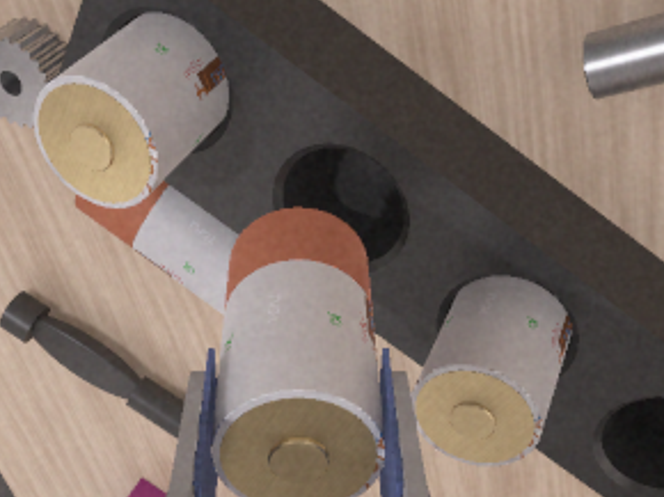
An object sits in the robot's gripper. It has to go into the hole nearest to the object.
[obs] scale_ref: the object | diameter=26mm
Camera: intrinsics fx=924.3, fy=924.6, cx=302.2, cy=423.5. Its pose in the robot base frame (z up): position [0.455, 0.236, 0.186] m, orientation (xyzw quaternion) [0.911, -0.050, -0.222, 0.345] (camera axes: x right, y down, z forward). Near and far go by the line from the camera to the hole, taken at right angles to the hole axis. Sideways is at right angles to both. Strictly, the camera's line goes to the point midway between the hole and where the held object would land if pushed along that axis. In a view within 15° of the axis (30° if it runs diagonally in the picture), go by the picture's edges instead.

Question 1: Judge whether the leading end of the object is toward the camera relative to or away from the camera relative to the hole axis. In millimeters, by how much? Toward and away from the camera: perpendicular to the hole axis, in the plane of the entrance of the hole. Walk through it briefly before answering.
Tip at (298, 268), hole at (339, 212)
Gap along the axis ≈ 26.0 mm
Pushed straight in, it lands at (345, 200)
Its miss has a component of 13.3 px toward the camera
Scale that way ≈ 3.99 px/mm
Offset = 13.3 / 3.99 = 3.3 mm
=> 3.3 mm toward
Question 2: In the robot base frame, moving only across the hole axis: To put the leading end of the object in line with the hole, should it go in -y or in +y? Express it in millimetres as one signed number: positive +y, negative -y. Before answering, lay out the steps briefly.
Move right ≈ 0.4 mm, along [0.73, -0.69, 0.00]
Move away from the camera ≈ 3.3 mm, along [-0.69, -0.73, 0.00]
y: 0.4 × -0.69 + 3.3 × -0.73 = -2.7 mm
=> -2.7
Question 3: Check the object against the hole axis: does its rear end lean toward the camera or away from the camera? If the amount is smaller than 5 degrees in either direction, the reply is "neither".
Toward
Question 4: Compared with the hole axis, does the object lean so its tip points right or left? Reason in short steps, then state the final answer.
Tip at (298, 268)
50 mm back along its center line: (298, 457)
If it were straight, that would be at (175, 445)
The difference has a component of 106.0 px right
At about 6.67 px/mm, that's 106.0 / 6.67 = 15.9 mm
Its rear end leans asin(15.9 / 50) = 19° that way, so its tip points left
=> Left
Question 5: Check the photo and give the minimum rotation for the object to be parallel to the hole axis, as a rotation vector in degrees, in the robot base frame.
[-5, -21, 0]
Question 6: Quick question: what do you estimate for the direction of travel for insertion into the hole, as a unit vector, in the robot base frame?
[0.00, 0.00, -1.00]
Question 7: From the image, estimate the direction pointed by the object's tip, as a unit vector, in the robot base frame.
[-0.36, 0.08, -0.93]
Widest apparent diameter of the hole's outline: 130 px
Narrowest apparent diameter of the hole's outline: 106 px
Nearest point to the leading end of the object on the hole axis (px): (292, 280)
